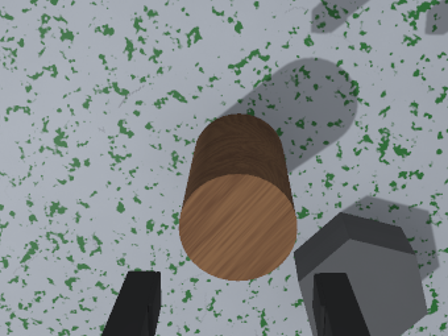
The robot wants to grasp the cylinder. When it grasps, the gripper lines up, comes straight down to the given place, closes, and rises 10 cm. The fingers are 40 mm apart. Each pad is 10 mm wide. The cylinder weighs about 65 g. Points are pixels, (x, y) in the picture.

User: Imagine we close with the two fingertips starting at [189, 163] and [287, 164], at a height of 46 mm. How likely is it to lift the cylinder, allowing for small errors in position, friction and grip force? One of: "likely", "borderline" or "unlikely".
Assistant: borderline
